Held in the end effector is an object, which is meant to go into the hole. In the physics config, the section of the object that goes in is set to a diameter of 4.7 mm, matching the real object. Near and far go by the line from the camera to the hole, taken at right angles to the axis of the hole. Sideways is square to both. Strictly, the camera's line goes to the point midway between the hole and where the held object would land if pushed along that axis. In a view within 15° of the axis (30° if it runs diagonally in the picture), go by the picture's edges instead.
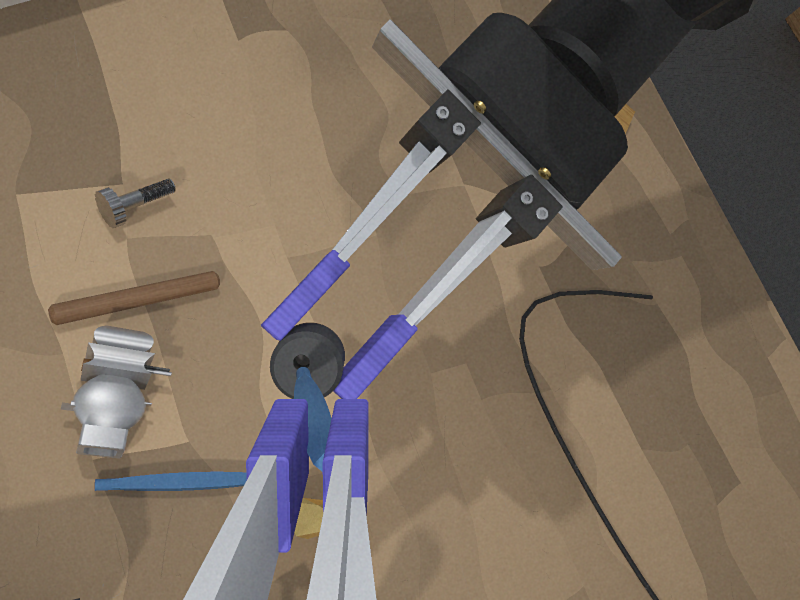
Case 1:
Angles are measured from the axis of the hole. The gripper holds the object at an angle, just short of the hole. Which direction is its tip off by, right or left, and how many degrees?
Left, 9 degrees
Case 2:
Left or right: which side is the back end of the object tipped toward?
Right
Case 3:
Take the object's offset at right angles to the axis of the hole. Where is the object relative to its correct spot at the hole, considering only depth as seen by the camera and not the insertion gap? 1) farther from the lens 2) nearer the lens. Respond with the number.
1
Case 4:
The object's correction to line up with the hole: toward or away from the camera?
Toward
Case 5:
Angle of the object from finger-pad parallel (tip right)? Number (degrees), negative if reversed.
-10
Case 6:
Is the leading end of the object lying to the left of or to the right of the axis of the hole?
right
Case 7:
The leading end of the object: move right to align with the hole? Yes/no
no
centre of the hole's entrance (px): (301, 362)
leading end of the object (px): (302, 373)
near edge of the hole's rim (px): (304, 355)
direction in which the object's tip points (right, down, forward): [-0.20, -0.18, 0.96]
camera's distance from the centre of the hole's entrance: 23.3 cm
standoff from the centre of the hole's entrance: 2 mm
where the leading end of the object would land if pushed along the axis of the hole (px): (303, 371)
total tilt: 10 degrees
